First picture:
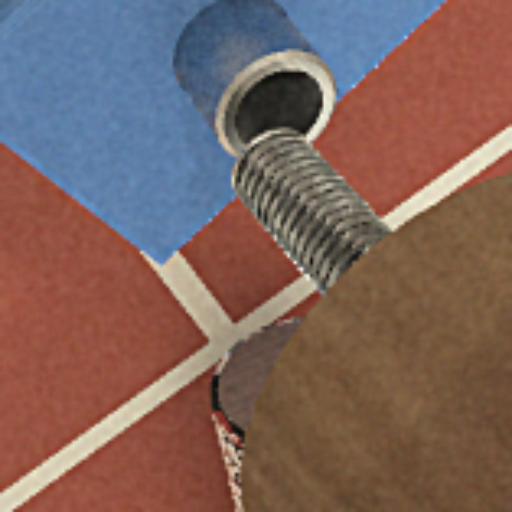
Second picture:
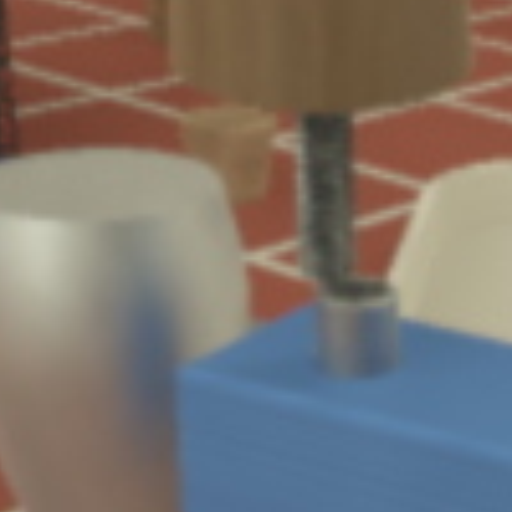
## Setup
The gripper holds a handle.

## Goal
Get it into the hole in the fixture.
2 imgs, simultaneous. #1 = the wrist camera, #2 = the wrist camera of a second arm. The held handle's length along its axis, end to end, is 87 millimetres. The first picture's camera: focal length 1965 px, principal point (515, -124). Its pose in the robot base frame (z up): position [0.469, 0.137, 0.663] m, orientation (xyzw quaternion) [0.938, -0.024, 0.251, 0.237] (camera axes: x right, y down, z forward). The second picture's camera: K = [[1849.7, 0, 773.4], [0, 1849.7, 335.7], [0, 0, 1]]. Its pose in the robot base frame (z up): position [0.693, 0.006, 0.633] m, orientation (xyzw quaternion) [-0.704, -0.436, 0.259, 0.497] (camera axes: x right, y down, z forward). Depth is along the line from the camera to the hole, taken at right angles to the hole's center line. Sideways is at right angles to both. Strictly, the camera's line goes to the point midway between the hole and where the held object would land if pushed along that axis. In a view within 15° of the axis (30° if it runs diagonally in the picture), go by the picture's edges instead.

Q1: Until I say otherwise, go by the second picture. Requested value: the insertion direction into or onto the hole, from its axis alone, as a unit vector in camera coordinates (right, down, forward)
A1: [-0.07, 0.93, 0.37]
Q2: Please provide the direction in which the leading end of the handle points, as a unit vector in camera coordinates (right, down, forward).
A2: [-0.10, 0.88, 0.47]
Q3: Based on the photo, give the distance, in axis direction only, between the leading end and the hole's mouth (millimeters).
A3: 1.8
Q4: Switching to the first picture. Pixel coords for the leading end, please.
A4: (268, 163)
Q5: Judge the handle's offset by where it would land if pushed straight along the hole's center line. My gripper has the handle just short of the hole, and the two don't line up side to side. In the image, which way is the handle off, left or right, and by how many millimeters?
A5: Left, 2.7 mm
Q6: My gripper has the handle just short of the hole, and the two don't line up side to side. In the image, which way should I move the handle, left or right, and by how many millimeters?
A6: Right, 2.7 mm
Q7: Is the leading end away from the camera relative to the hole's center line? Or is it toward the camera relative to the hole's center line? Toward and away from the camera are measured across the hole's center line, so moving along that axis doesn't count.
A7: Away
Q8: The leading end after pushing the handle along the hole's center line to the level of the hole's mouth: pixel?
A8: (257, 149)
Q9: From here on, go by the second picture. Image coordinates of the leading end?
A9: (327, 271)
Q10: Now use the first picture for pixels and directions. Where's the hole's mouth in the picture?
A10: (279, 110)
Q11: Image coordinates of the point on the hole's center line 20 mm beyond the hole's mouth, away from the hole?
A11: (410, 286)
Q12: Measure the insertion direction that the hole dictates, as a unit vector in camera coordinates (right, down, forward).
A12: [-0.48, -0.43, 0.76]
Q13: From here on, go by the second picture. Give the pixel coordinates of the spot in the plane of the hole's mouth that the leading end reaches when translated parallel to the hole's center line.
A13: (327, 288)
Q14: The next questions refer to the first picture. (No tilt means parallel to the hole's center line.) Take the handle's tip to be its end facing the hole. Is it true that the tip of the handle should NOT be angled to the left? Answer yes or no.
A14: yes
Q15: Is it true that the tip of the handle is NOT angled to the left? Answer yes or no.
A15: no
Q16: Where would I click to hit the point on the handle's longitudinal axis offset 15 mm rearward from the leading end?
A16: (385, 294)
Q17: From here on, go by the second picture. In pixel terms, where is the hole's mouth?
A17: (357, 289)
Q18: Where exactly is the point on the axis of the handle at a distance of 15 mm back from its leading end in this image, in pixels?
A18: (325, 139)
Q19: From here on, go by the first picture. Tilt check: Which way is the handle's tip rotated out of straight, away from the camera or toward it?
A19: The tip is rotated 4° toward the camera.
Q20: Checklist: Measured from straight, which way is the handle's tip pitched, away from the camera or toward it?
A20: The tip is pitched 4° toward the camera.
